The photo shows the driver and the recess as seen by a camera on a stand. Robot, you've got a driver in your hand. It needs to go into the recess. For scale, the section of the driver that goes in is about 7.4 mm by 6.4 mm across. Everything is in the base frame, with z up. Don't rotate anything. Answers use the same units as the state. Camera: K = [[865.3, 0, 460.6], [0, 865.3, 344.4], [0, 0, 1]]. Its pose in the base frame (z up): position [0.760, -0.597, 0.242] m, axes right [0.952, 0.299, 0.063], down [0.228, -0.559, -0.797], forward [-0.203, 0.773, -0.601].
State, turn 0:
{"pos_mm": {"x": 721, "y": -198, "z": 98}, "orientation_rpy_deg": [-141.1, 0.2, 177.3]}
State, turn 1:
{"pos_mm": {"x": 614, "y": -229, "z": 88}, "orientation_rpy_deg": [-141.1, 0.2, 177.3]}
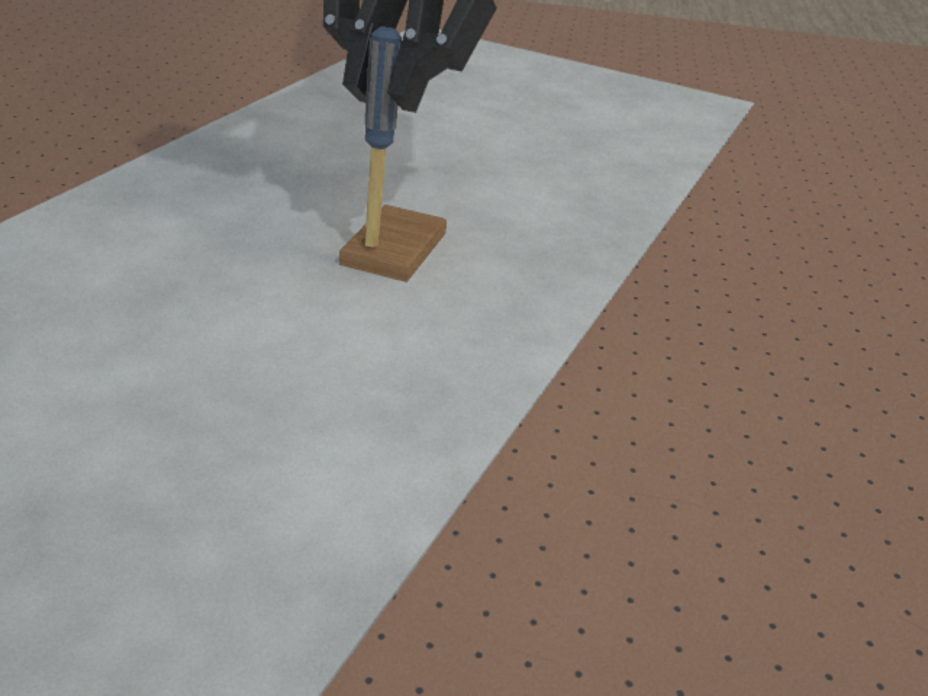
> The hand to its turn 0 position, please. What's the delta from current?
{"x": 107, "y": 31, "z": 10}
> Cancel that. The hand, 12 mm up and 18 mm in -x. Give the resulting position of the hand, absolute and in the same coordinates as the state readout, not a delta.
{"x": 596, "y": -229, "z": 100}
